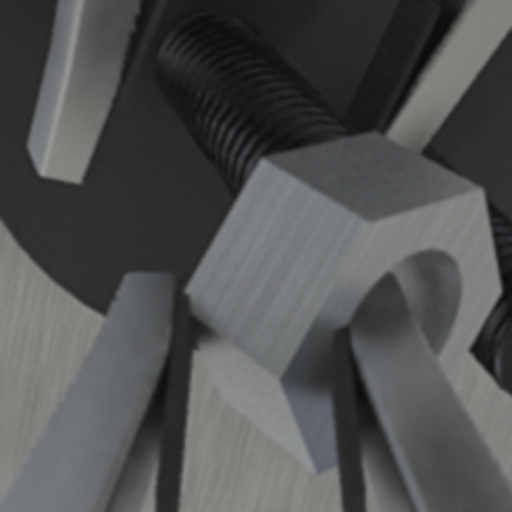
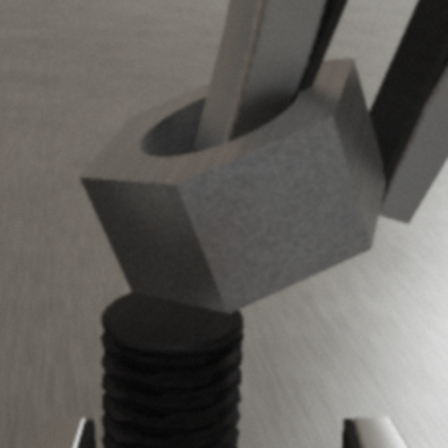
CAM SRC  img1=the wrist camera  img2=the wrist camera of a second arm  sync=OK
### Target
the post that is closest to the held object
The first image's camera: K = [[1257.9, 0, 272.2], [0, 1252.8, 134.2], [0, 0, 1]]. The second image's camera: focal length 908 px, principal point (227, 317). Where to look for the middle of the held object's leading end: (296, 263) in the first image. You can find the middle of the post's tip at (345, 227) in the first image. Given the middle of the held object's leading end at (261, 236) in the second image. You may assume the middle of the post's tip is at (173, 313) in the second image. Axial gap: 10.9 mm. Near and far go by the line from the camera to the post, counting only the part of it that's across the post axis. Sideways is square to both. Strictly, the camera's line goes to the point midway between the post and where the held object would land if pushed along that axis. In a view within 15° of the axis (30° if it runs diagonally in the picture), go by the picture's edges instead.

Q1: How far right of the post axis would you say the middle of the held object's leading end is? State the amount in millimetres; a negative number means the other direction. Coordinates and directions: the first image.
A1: -7.6
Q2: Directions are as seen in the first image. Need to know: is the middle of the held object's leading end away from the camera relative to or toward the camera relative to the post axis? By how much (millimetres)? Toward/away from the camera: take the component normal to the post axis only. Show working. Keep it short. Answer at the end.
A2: The first image: leading end at (296, 263), post at (345, 227)
The second image: leading end at (261, 236), post at (173, 313)
Let g be the gap along the axis, d the offset away from the first image's camera, and s the offset to the right in the first image
s ≈ -7.6 mm
In the first image it looks -0.4 mm out along the axis: 0.61 g + 0.79 d + 0.03 s = -0.4
In the second image it looks 10.4 mm out along the axis: 0.91 g + 0.25 d - 0.34 s = 10.4
Solving: g = 11.0 mm, d = -8.7 mm
So: Toward, 8.7 mm
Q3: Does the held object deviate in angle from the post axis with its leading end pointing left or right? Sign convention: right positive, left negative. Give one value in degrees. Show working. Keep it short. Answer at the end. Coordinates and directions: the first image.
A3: Leading end at (296, 263)
10 mm back along its center line: (355, 302)
If it were straight, that would be at (328, 307)
The difference has a component of 24.1 px right
At about 8.77 px/mm, that's 24.1 / 8.77 = 2.7 mm
Its rear end leans asin(2.7 / 10) = 16° that way, so its leading end points left
So: -16
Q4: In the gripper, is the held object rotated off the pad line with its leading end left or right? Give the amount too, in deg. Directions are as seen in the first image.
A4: Left, 41 degrees
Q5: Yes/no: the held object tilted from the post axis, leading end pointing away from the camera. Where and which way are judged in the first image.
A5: No
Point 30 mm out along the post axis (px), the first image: (450, 354)
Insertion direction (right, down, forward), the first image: [-0.34, -0.41, 0.85]
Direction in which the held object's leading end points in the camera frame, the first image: [-0.66, -0.39, 0.64]
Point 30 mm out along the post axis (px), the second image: (177, 87)
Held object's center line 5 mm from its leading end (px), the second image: (249, 202)
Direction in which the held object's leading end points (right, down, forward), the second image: [0.33, 0.81, 0.48]
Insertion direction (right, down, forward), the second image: [-0.04, 0.90, 0.43]
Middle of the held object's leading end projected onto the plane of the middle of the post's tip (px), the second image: (256, 311)
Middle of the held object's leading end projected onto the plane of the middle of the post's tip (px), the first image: (266, 221)
